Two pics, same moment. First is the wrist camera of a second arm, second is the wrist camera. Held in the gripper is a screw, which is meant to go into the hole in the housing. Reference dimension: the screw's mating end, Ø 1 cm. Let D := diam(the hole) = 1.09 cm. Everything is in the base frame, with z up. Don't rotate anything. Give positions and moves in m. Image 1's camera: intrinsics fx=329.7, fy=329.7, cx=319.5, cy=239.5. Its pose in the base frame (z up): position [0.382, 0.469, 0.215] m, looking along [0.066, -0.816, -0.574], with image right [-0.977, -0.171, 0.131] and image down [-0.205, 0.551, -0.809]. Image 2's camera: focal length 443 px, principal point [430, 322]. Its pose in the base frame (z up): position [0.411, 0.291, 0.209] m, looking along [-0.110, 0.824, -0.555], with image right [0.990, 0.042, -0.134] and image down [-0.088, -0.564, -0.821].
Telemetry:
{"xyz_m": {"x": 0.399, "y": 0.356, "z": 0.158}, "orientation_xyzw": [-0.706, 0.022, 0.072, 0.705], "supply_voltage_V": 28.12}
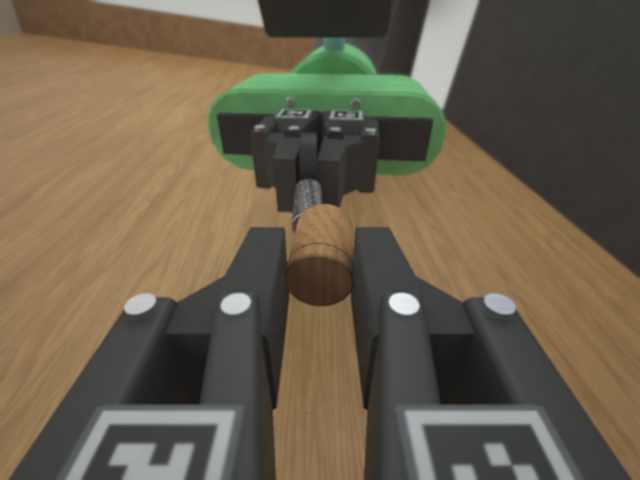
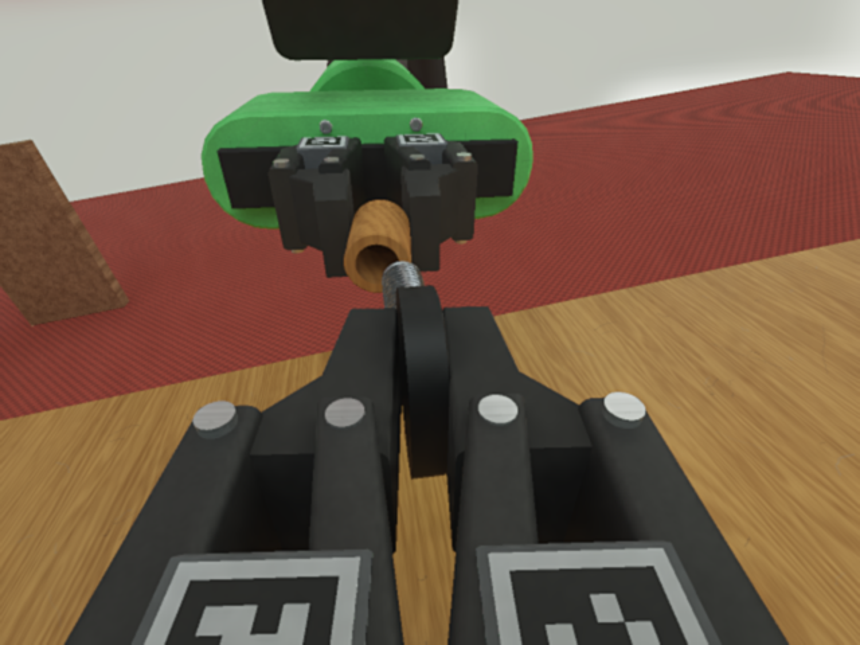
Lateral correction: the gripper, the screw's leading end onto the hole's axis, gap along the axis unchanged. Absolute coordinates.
{"x": 0.393, "y": 0.355, "z": 0.161}
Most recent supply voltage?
28.12 V
